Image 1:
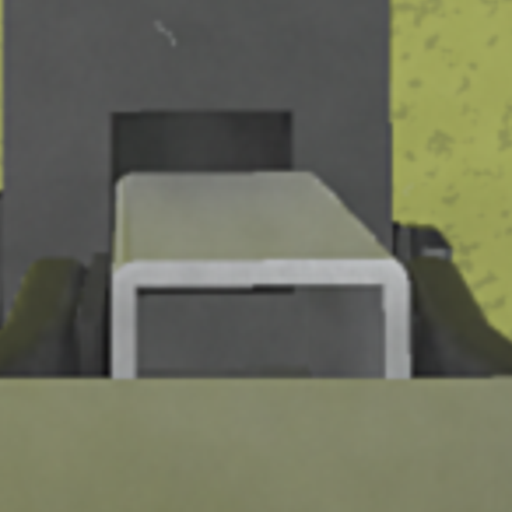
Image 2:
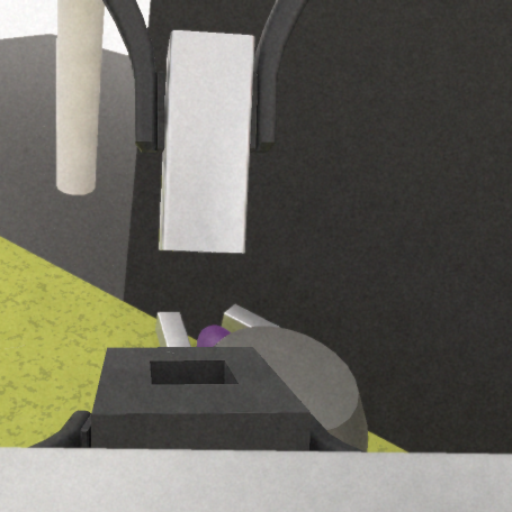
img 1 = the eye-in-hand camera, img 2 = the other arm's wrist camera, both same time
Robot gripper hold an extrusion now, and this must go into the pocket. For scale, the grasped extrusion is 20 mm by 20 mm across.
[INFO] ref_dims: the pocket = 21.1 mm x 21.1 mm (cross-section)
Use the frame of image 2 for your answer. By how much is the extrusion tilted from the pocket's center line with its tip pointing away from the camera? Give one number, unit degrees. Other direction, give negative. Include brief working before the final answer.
If it were straight, the extrusion would be seen about 86° from end-on
It's seen about 91° from end-on
Its back end leans 91 - 86 = 5° away from the camera, so its tip points toward the camera
So: -5
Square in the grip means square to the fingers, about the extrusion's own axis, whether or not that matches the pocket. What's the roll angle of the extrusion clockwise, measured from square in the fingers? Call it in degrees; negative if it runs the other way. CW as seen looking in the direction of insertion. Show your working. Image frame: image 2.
Across its tip, its midline runs from x=159, y=249 to x=238, y=253
Square in the fingers, that would run from x=159, y=249 to x=238, y=253
So it's rolled about 0°
So: 0
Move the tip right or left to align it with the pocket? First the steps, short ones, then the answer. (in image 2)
Tip at x=199, y=251, pocket at x=191, y=371
Gap along the axis ≈ 31.6 mm
Pushed straight in, it lands at x=197, y=372
Its miss has a component of 6.3 px right
Scale that way ≈ 3.84 px/mm
Offset = 6.3 / 3.84 = 1.6 mm
So: Left
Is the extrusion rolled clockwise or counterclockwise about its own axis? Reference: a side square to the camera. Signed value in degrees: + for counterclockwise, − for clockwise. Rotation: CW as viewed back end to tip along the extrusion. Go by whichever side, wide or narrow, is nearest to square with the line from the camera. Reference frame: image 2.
7
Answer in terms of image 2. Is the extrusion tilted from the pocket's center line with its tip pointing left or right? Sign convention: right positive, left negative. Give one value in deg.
-2
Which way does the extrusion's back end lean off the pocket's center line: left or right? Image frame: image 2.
Right
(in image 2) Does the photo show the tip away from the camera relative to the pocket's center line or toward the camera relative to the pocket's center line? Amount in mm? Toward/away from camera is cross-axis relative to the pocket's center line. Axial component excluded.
Toward, 0.7 mm
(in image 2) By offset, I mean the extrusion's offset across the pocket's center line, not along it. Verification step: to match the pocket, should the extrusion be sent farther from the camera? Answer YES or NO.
YES
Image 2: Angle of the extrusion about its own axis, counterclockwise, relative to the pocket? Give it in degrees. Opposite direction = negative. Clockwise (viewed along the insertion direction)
0
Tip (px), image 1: x=220, y=278
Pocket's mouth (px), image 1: x=202, y=202
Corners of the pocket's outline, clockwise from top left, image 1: x=110, y=111, x=292, y=110, x=293, y=294, x=111, y=295
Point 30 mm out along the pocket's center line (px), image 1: x=204, y=265
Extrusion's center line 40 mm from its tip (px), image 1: x=249, y=375
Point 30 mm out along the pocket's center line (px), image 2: x=192, y=257
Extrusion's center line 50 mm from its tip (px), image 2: x=208, y=53
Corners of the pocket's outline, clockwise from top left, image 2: x=149, y=360, x=224, y=360, x=238, y=383, x=151, y=384
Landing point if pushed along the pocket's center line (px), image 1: x=215, y=210
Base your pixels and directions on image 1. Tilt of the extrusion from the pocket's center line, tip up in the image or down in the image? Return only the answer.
Down
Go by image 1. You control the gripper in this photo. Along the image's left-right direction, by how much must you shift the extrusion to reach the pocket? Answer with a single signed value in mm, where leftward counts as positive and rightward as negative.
+1.6 mm
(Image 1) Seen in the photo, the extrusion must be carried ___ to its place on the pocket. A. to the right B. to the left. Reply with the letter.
B
